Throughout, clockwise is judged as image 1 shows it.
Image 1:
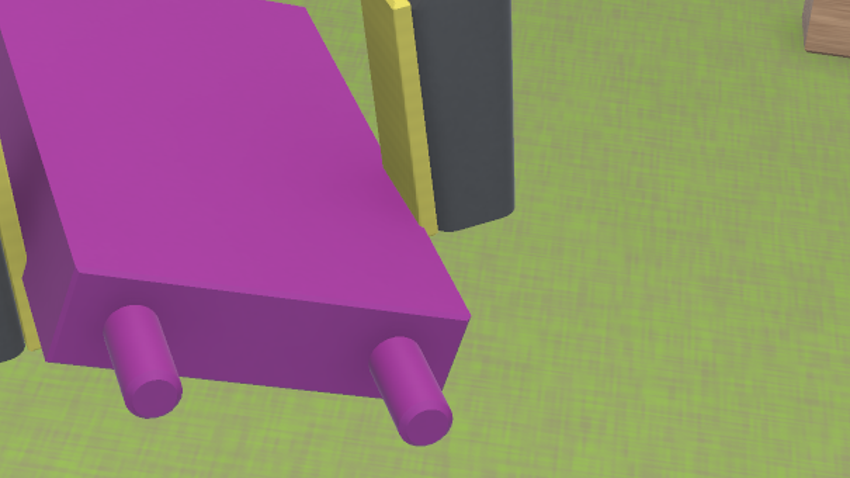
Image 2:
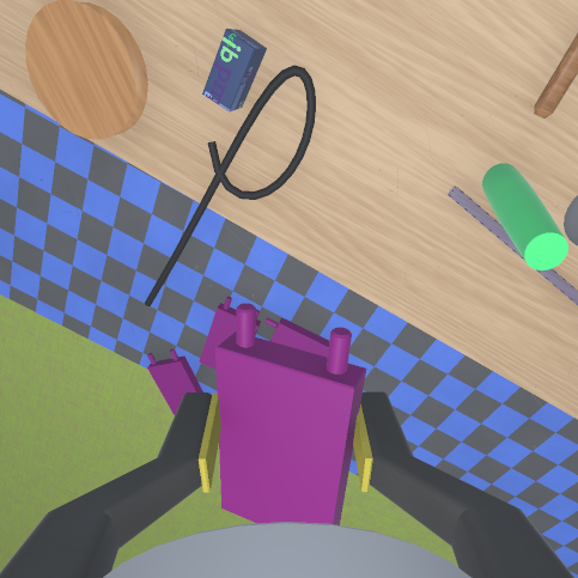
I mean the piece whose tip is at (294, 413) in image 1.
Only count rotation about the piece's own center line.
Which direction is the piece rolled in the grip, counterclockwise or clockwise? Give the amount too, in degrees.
clockwise, 25°
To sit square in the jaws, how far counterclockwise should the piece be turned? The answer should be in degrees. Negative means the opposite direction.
25
